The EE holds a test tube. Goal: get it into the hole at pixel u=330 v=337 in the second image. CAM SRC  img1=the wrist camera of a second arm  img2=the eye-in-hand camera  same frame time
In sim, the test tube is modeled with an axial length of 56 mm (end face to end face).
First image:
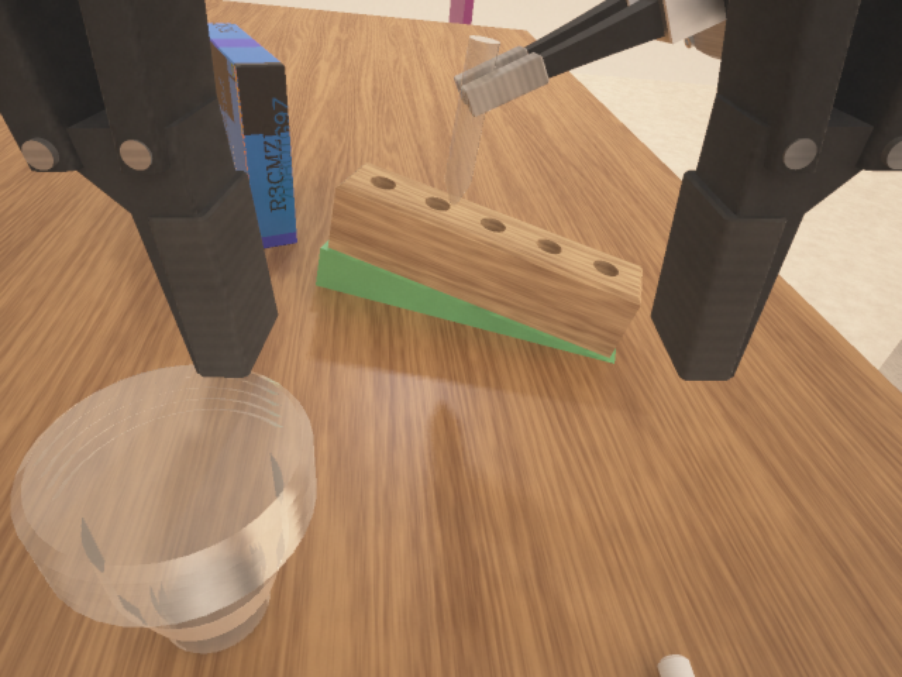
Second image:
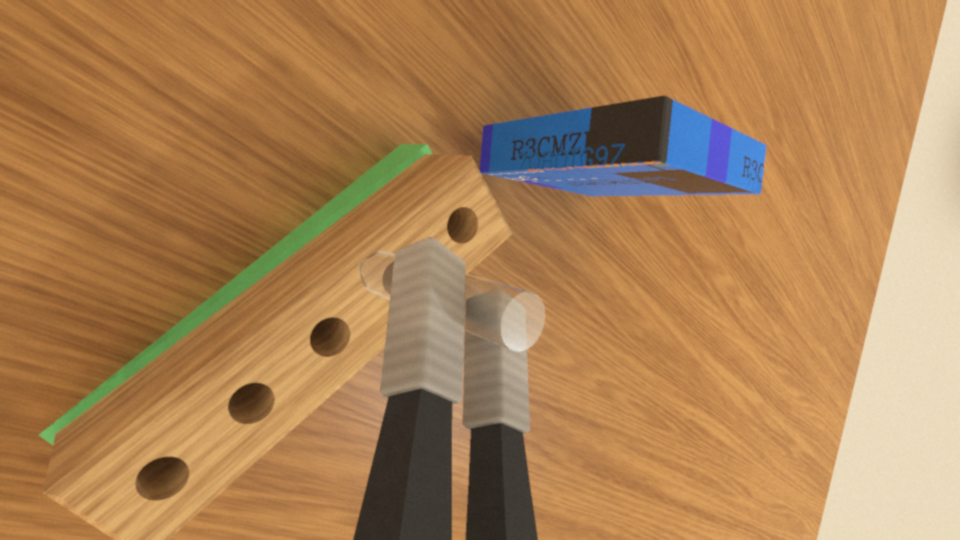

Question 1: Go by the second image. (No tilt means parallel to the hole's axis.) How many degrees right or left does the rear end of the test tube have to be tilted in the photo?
6° left.
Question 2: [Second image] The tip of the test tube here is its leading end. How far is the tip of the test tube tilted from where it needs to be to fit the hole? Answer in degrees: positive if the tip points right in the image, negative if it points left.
-6°
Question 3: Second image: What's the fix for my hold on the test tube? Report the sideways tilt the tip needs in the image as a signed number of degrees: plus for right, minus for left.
6°
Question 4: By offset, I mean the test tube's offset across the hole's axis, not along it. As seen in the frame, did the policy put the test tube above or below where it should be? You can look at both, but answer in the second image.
Above
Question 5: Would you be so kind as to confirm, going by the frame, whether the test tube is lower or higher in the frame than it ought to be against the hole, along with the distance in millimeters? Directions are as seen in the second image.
Higher, 19.7 mm
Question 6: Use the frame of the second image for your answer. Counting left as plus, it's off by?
-6.0 mm
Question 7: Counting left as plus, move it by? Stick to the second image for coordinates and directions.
6.0 mm
